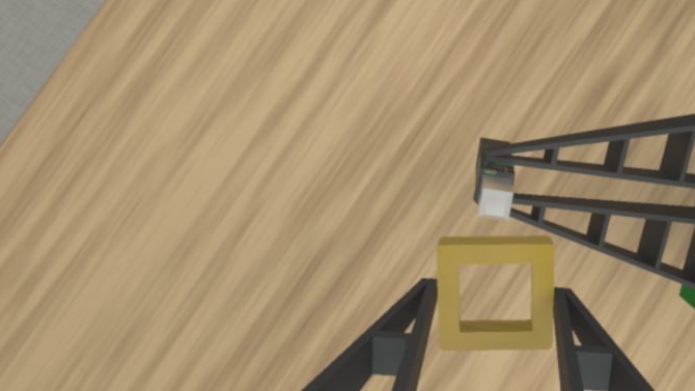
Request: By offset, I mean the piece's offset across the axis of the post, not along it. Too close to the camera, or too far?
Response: Too far.
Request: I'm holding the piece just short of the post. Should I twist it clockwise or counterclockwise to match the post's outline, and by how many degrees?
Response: Clockwise, 10 degrees.
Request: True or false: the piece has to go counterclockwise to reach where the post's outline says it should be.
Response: False.
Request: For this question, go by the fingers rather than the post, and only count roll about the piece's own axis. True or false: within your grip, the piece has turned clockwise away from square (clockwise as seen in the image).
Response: False
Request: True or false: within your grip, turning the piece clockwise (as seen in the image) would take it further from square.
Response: False
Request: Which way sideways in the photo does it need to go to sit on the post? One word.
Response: right
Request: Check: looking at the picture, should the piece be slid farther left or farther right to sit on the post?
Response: Farther right
